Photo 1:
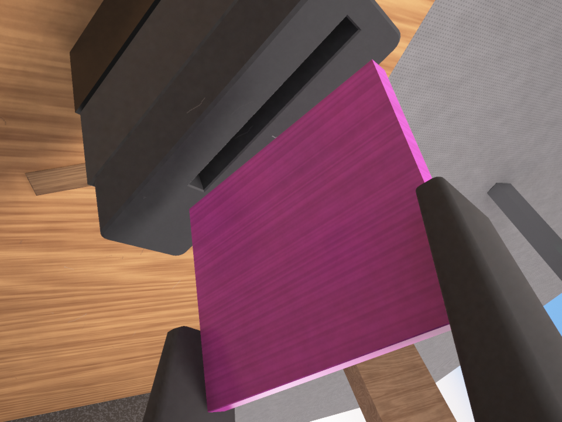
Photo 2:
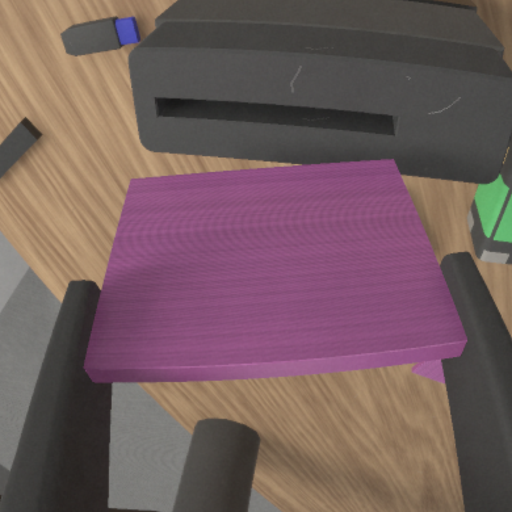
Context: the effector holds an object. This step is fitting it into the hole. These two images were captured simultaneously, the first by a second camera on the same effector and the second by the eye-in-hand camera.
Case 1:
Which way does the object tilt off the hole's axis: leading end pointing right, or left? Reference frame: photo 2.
left

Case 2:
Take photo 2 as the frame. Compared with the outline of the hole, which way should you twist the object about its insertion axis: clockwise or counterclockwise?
Twist it clockwise.

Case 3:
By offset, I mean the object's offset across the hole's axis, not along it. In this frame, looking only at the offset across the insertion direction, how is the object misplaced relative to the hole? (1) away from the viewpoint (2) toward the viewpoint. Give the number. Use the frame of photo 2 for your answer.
1

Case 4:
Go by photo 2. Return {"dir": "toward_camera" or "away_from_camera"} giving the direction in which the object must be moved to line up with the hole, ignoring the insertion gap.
{"dir": "toward_camera"}
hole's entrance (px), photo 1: (266, 114)
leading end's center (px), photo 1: (272, 149)
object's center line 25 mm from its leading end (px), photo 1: (291, 233)
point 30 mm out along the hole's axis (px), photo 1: (303, 185)
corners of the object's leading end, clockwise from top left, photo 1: (189, 208), (371, 58), (384, 69), (202, 212)
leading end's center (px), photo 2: (262, 175)
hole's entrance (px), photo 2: (273, 115)
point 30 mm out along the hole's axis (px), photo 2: (255, 176)
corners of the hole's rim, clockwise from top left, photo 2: (156, 98), (398, 117), (395, 136), (158, 117)
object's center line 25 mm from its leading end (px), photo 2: (267, 244)
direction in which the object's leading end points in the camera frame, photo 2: [-0.02, -0.64, 0.77]
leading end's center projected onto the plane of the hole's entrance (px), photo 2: (273, 136)
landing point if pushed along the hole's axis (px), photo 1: (250, 104)
